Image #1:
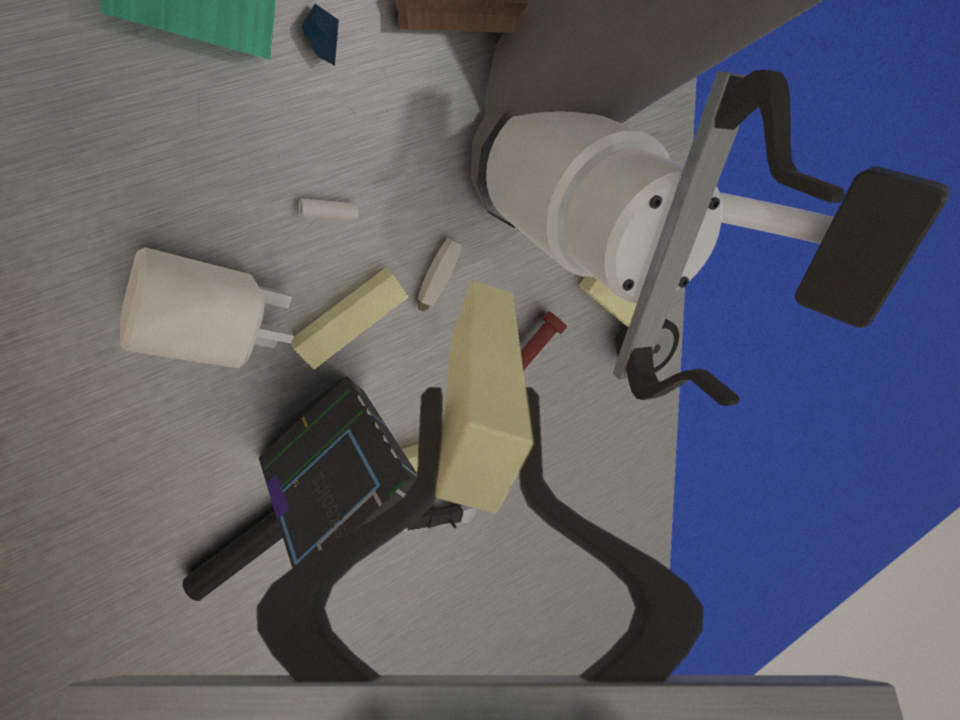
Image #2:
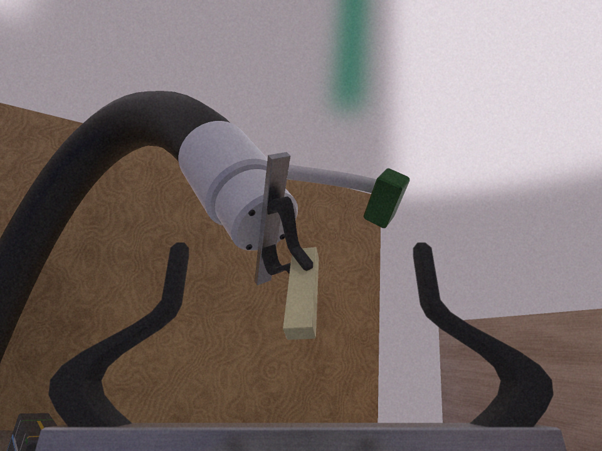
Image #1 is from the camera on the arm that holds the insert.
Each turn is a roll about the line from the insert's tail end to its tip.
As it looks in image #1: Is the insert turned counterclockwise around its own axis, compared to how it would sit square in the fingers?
no

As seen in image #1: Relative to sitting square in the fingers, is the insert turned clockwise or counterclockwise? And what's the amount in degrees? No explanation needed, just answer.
20° clockwise
